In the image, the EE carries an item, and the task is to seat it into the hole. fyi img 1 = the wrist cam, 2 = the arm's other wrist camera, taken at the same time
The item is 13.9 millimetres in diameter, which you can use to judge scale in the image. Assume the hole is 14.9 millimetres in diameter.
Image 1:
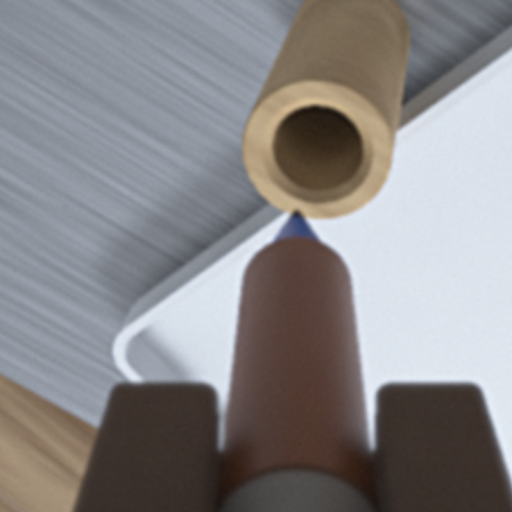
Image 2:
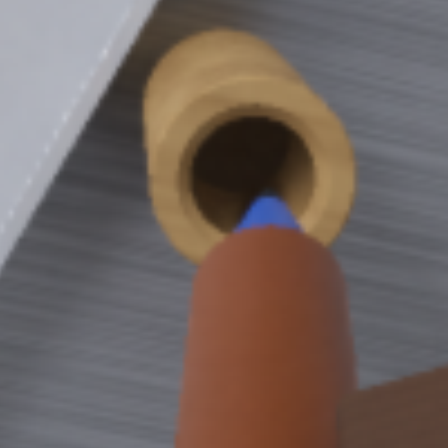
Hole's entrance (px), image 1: [316, 152]
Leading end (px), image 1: [296, 214]
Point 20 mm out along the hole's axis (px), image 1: [300, 206]
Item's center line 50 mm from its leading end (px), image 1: [296, 372]
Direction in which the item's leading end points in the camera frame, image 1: [0.00, -0.41, 0.91]
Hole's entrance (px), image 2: [254, 181]
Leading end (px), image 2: [269, 193]
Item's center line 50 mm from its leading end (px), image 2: [269, 415]
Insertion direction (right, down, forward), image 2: [-0.09, -0.27, 0.96]
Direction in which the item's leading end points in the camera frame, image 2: [0.00, -0.41, 0.91]
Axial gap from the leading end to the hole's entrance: 18.6 mm
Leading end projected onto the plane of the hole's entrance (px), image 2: [255, 163]
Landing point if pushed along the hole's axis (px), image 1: [311, 163]
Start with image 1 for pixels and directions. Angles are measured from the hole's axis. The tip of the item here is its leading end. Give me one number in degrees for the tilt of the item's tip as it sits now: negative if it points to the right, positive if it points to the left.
+6°
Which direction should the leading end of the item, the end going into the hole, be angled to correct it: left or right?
right
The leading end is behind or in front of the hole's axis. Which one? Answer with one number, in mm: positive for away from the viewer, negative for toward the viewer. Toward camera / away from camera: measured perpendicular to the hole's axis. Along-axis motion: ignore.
2.1
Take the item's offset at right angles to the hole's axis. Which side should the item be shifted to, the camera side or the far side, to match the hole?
The camera side, 2.1 mm.
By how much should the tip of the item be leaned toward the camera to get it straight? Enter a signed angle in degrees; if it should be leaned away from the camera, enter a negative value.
8°
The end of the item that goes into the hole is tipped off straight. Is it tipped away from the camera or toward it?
away
